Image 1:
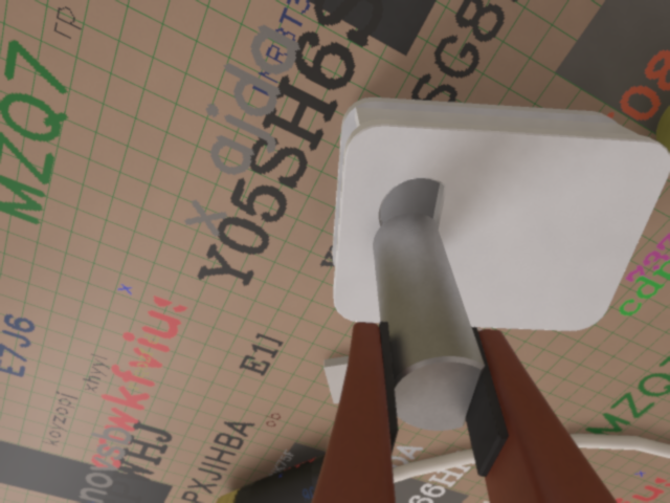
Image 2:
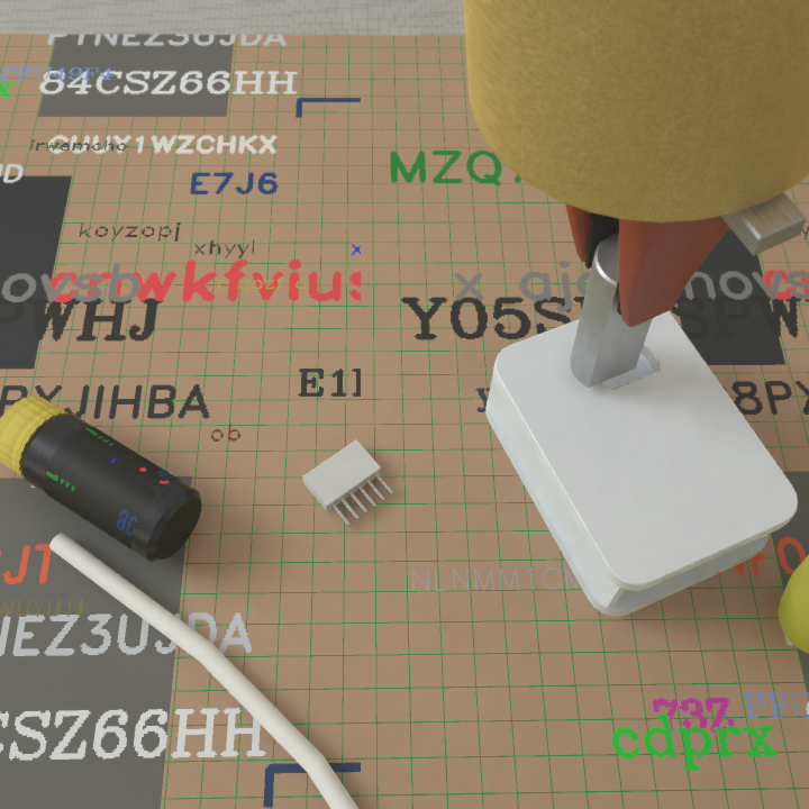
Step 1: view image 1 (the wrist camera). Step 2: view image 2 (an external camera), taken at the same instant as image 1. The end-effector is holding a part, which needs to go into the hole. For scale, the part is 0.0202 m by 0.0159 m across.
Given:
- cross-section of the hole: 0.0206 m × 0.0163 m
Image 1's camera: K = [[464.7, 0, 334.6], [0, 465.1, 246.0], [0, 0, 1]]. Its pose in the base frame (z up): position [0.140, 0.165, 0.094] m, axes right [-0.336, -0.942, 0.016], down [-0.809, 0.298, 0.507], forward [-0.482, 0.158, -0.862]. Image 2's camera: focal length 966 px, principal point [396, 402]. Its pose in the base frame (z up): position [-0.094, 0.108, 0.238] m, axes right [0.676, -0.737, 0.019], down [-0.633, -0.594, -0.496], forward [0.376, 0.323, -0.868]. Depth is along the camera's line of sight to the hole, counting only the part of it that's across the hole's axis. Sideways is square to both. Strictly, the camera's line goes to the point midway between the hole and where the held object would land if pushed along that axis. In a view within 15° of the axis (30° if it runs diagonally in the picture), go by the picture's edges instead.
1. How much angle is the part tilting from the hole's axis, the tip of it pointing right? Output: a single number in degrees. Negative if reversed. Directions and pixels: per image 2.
+3

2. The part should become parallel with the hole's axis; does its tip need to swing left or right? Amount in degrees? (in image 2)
Left, 3 degrees

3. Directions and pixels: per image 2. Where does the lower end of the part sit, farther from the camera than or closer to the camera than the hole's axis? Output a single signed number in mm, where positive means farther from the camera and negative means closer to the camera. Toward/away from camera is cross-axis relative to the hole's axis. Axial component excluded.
-5.0

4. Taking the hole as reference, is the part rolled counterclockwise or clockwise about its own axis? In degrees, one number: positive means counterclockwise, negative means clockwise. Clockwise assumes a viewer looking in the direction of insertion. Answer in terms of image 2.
0

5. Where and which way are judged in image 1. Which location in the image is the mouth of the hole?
[417, 213]

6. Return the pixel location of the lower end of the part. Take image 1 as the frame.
[408, 243]

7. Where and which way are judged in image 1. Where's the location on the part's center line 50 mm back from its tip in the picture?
[440, 385]

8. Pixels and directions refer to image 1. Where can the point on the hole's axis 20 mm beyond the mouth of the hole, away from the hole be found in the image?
[432, 251]

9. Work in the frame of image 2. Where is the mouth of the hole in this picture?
[625, 364]

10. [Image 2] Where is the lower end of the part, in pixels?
[602, 365]

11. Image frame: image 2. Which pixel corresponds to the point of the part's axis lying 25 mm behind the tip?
[615, 319]

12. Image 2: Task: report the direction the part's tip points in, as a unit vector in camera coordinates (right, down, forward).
[0.03, 0.50, 0.86]

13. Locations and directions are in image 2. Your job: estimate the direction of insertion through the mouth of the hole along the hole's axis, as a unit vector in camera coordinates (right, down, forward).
[-0.02, 0.50, 0.87]

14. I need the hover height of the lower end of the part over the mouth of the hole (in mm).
2.4 mm

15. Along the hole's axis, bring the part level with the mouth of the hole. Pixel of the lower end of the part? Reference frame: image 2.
[600, 369]

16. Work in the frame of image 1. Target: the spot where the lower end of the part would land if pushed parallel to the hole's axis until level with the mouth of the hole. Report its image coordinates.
[407, 239]
